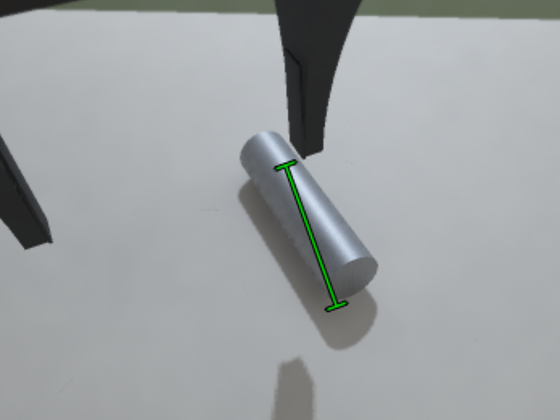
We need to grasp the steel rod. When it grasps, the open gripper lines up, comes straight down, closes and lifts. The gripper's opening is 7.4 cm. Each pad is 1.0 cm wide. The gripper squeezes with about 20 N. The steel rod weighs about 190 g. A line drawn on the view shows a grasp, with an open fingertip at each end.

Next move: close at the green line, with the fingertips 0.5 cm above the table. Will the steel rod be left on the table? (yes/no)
yes
